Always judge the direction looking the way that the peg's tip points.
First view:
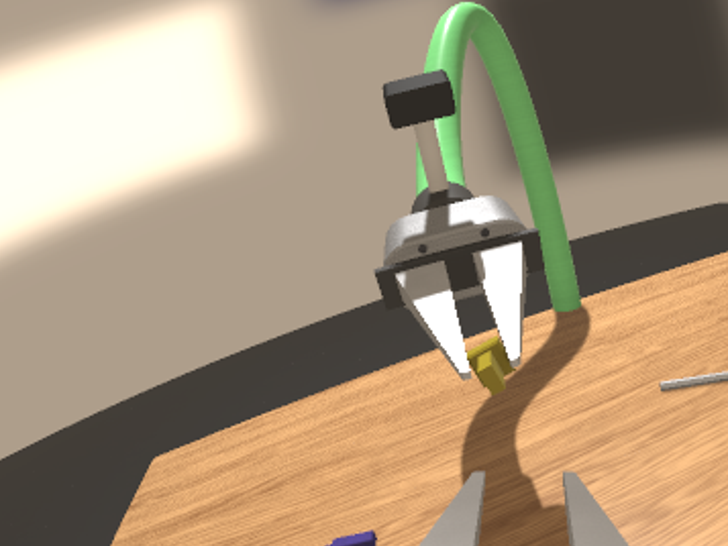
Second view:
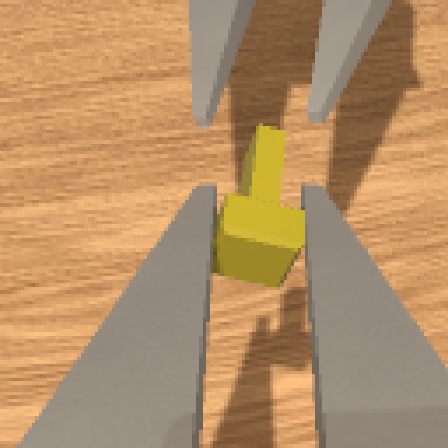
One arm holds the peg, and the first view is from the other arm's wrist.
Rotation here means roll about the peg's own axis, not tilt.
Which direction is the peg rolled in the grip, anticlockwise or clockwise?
clockwise
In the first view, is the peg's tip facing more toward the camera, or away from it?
toward
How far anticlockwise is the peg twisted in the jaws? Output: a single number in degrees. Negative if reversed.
-16.1
